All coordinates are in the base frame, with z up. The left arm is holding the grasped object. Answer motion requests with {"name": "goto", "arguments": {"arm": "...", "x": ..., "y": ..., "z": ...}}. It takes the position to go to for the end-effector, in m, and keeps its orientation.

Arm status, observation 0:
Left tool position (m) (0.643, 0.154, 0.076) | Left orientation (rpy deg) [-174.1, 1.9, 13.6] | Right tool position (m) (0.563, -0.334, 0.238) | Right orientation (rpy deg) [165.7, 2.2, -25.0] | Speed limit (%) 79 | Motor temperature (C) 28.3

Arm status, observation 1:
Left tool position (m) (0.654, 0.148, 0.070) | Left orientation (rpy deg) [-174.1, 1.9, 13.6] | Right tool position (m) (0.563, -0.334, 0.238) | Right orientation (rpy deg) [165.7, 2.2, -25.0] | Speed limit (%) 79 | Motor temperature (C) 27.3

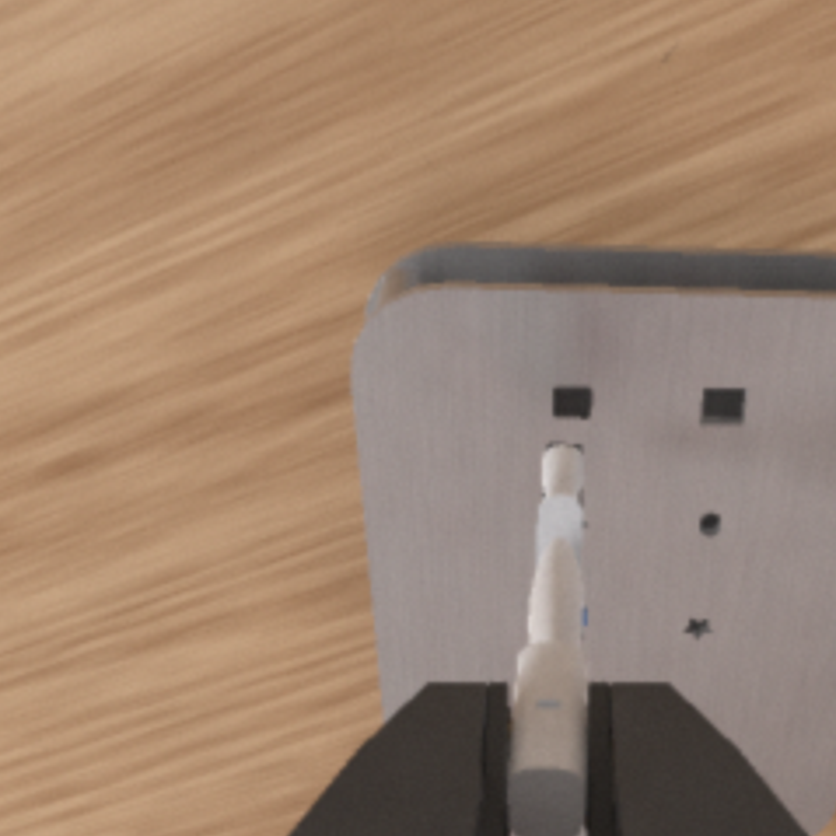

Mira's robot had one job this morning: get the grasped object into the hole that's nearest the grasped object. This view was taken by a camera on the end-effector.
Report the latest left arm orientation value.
[-174.1, 1.9, 13.6]

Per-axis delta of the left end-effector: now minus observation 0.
(0.011, -0.006, -0.006)
